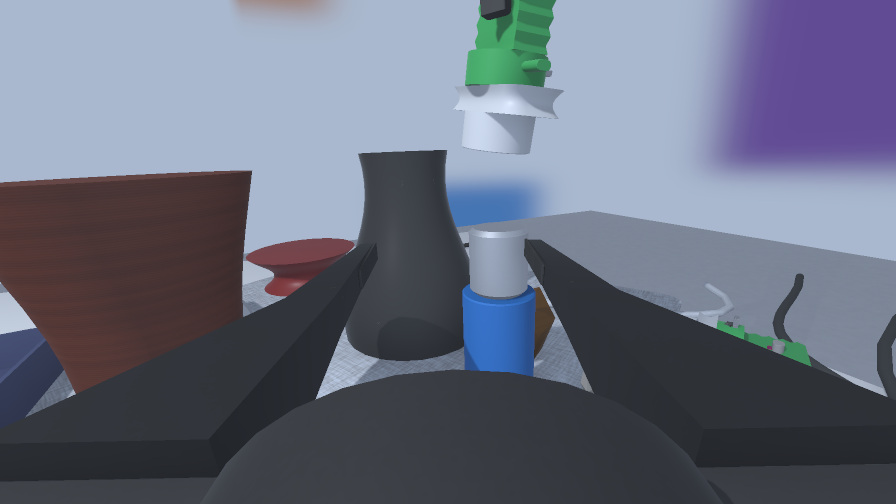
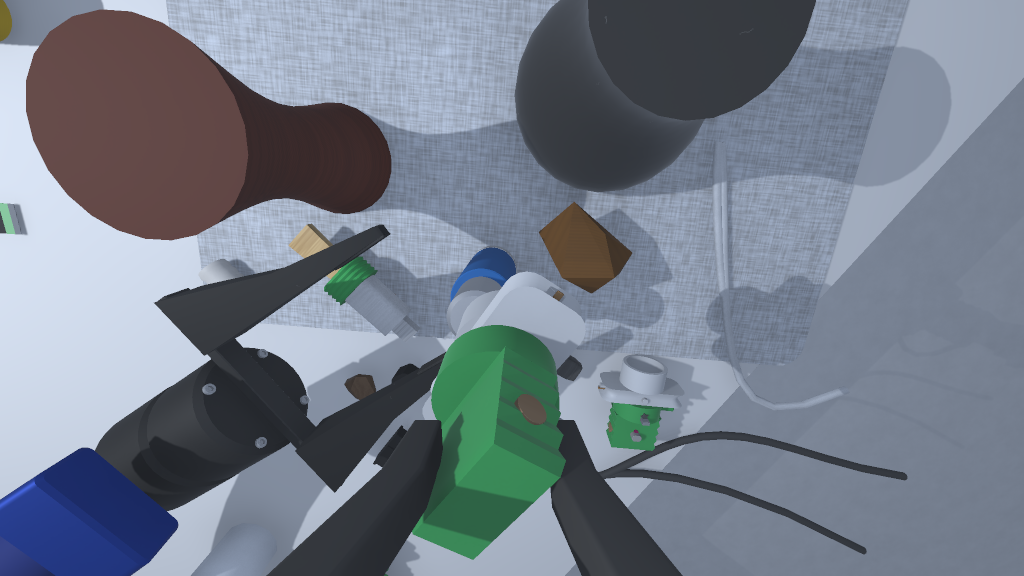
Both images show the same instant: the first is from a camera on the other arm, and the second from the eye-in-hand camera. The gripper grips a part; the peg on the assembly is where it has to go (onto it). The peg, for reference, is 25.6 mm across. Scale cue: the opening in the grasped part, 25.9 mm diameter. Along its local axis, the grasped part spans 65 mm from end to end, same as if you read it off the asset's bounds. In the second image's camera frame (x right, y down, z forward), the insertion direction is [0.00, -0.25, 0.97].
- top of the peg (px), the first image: (498, 226)
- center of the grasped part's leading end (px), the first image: (495, 149)
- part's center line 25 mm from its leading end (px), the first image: (503, 89)
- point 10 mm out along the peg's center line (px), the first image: (498, 203)
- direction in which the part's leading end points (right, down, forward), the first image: [-0.09, 0.93, 0.36]
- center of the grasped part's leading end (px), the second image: (504, 329)
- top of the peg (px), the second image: (474, 319)
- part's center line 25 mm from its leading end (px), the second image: (499, 374)
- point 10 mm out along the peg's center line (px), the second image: (471, 327)
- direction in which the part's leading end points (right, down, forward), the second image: [0.02, -0.41, 0.91]
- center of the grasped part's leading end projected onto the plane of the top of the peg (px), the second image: (508, 301)
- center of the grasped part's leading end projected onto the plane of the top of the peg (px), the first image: (495, 219)

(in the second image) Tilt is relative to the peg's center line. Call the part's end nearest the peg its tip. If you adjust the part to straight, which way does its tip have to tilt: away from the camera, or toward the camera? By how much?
Away from the camera, 9.4 degrees

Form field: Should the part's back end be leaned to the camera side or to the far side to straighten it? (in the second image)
The back end should be leaned 9.4° to the camera side.

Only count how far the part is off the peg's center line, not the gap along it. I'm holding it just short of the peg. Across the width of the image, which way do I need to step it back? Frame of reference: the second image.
To the left.

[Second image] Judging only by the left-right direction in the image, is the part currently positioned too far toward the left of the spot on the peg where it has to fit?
No

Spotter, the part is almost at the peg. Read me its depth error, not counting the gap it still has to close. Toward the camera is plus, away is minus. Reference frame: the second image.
+11.8 mm
